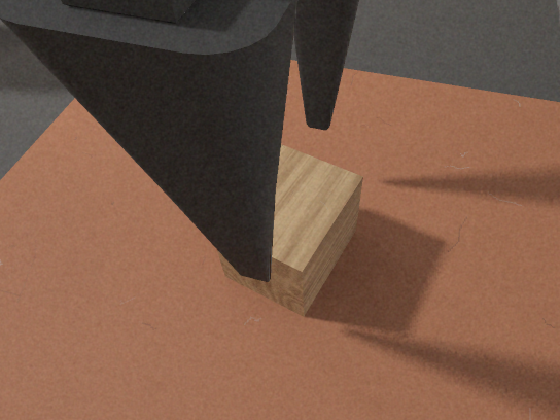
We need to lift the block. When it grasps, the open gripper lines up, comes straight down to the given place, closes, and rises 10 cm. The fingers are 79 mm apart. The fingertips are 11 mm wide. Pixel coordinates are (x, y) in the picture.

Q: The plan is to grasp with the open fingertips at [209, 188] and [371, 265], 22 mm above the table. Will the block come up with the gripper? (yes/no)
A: yes
